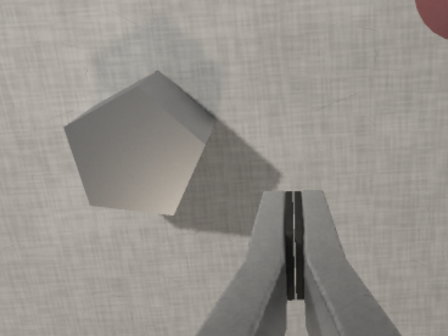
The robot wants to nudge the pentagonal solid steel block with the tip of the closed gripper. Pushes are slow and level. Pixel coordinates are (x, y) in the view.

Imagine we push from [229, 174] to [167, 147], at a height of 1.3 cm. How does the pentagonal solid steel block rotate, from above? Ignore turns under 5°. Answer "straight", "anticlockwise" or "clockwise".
straight
